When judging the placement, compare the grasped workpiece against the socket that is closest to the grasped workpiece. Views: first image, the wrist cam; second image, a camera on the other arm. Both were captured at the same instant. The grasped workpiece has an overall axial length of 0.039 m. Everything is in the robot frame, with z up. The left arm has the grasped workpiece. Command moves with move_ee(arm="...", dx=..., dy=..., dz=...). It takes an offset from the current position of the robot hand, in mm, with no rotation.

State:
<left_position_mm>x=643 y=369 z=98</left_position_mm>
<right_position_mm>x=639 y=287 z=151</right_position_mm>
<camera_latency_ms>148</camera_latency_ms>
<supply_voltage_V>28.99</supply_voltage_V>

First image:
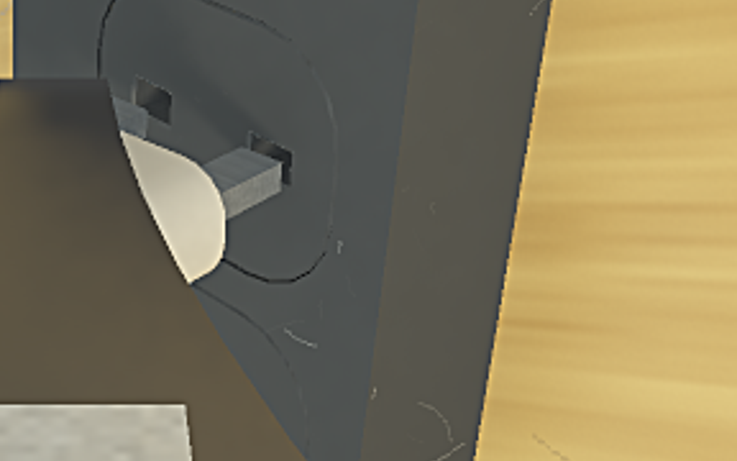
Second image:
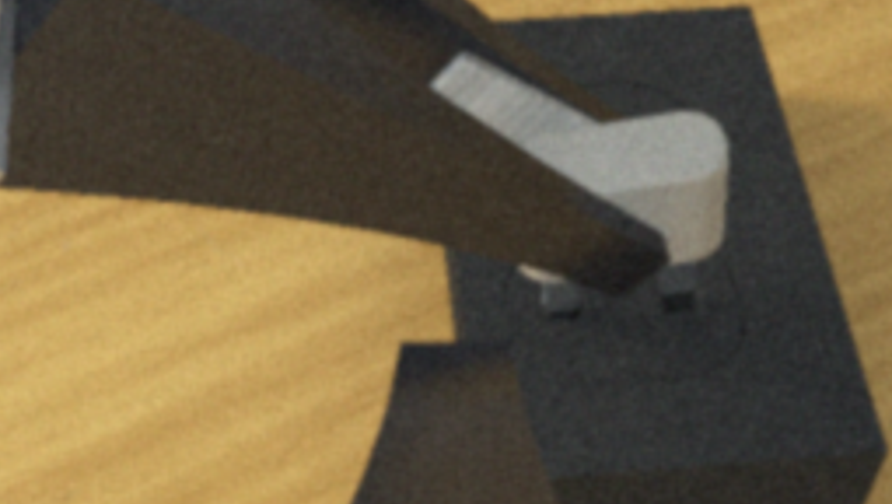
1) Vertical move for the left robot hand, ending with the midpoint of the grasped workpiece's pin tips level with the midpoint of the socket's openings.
move_ee(arm="left", dx=0, dy=0, dz=-3)
